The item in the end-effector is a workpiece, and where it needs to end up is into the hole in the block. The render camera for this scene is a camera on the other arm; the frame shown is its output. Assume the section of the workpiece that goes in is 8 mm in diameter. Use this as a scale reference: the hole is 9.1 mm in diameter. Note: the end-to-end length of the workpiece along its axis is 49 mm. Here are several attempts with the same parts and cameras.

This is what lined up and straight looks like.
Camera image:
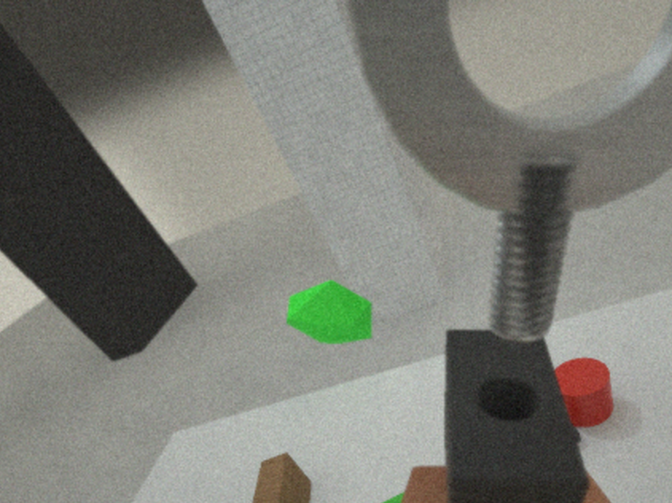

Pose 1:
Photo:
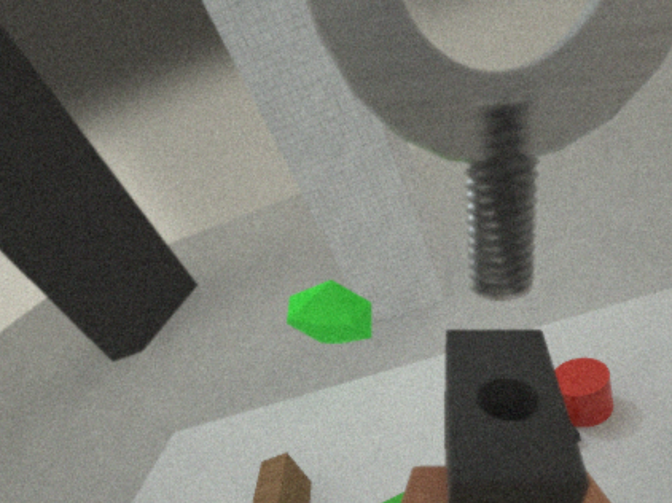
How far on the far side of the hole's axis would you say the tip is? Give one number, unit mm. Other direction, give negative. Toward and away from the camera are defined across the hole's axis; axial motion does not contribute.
2.2

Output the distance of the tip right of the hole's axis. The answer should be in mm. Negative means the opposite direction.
-2.7

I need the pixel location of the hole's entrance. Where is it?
(508, 398)

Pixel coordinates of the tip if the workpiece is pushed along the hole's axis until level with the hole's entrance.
(490, 386)

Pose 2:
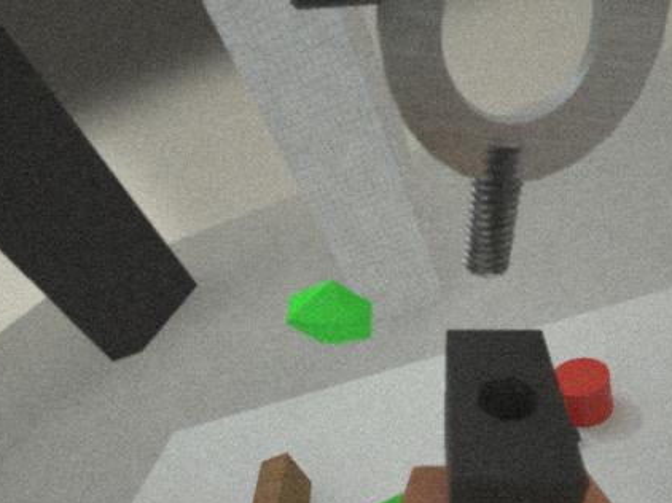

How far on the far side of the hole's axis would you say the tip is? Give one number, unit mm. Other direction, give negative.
22.4

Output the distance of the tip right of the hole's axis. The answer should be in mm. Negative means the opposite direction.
-5.6

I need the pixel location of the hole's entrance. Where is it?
(508, 398)

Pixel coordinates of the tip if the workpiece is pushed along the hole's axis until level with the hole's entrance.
(481, 311)

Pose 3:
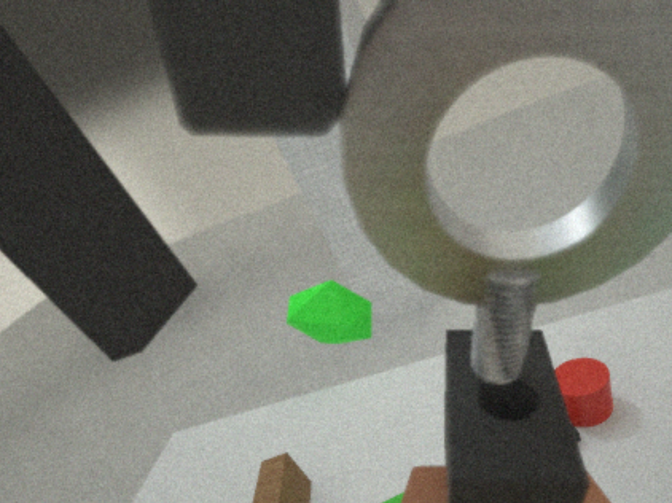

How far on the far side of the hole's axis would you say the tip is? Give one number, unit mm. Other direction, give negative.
6.2

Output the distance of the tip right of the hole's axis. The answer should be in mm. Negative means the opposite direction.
-2.3

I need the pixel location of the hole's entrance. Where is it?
(508, 398)

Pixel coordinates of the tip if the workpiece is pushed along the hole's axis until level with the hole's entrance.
(496, 369)

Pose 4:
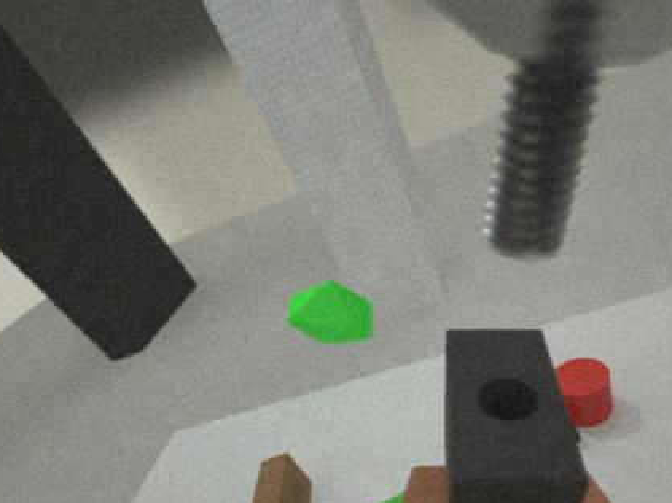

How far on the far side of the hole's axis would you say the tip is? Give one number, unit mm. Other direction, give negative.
-5.0

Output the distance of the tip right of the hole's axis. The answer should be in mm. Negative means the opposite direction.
-0.9

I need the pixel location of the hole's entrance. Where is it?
(508, 398)

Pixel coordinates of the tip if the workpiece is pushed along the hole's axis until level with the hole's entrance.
(497, 422)

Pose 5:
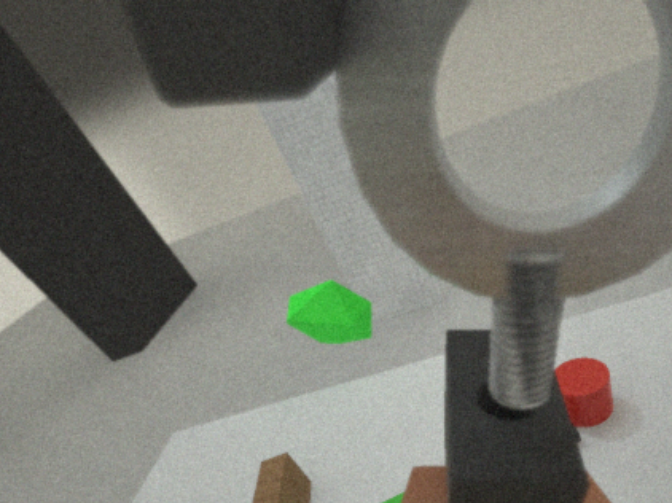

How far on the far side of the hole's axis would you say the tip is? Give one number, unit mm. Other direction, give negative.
-3.4

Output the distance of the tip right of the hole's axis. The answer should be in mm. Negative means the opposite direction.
1.4

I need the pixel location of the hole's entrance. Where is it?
(508, 398)

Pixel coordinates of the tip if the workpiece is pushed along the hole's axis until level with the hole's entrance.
(515, 416)

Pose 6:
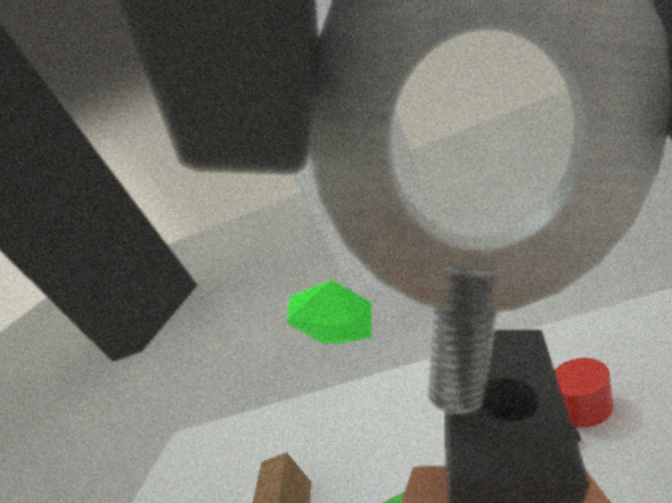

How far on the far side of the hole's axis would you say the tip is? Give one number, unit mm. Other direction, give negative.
-1.7

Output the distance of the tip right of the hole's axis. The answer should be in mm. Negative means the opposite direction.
-7.4

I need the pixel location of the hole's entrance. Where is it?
(508, 398)

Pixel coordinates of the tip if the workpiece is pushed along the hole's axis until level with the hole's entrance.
(455, 401)

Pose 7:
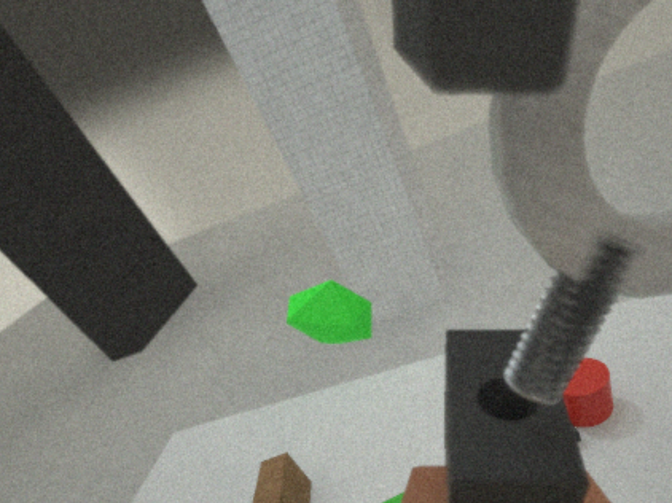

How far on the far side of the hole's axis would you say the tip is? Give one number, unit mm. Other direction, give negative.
-3.7

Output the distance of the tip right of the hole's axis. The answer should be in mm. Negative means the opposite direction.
2.8

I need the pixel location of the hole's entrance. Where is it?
(508, 398)

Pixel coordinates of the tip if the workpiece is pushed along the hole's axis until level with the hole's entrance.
(525, 419)
